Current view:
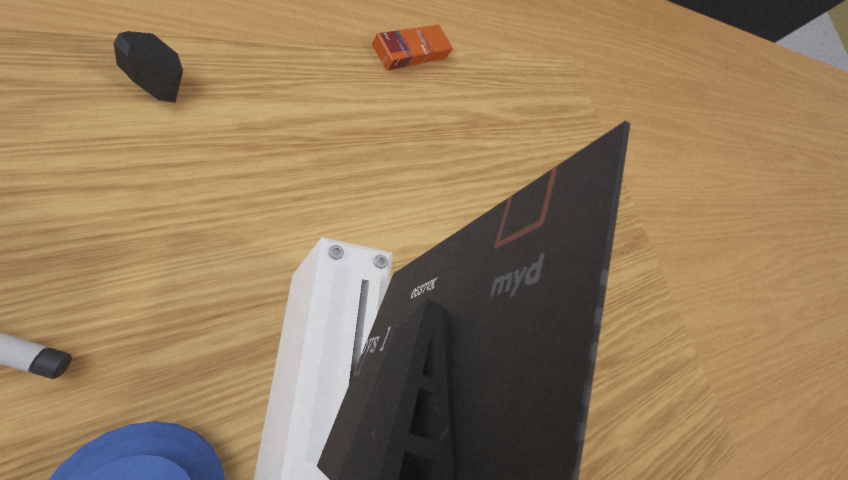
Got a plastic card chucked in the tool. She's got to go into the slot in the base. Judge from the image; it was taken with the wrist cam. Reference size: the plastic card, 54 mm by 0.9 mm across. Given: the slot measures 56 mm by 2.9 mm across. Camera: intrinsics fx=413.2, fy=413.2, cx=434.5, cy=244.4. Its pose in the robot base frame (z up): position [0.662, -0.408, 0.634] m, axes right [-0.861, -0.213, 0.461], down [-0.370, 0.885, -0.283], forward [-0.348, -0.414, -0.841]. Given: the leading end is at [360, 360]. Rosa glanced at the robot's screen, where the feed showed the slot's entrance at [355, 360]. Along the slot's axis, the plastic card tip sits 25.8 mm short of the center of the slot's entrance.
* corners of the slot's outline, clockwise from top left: [362, 279], [369, 280], [348, 452], [339, 452]
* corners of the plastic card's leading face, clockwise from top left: [391, 277], [394, 278], [321, 461], [318, 460]
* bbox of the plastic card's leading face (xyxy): [318, 277, 394, 461]
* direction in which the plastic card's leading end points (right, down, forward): [-0.42, 0.28, 0.86]
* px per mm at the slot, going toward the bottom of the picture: 3.1
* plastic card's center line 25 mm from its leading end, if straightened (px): [394, 355]
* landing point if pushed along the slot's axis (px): [335, 364]
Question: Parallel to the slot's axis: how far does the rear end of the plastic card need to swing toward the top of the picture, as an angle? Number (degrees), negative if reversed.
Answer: 0
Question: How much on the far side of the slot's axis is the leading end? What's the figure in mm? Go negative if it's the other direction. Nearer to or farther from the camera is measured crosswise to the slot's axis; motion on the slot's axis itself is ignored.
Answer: -7
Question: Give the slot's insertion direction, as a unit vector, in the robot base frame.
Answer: [0.00, 0.00, -1.00]
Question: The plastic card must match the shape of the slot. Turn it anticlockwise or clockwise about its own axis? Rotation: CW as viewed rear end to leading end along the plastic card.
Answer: anticlockwise
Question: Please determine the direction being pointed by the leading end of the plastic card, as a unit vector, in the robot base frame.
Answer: [-0.04, -0.02, -1.00]
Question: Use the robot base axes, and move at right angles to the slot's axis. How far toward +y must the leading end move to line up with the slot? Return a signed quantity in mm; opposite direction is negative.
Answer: -3
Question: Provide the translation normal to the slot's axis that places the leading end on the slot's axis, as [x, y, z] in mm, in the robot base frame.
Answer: [-6.1, -3.0, 0.0]
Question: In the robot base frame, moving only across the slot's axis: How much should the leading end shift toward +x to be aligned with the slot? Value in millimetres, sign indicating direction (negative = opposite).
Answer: -6
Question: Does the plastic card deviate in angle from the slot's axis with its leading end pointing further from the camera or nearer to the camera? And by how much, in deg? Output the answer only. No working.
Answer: further, 3 degrees
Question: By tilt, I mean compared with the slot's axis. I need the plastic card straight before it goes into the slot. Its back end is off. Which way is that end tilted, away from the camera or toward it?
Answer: Toward the camera.
